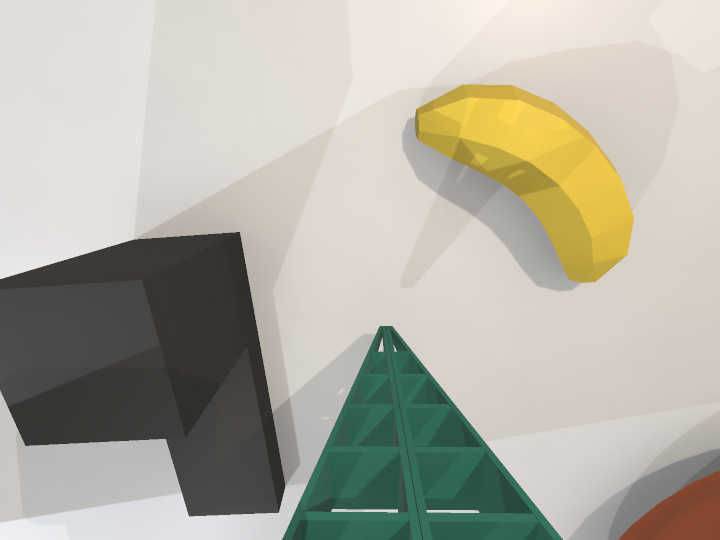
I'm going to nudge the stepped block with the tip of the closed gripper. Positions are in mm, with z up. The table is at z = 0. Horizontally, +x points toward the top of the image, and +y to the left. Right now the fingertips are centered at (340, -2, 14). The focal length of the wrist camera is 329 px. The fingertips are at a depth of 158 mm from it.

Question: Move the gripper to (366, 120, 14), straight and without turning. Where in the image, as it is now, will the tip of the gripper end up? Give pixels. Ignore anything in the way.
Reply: (123, 276)

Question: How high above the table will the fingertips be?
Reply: 14 mm

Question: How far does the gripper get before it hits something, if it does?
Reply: About 53 mm
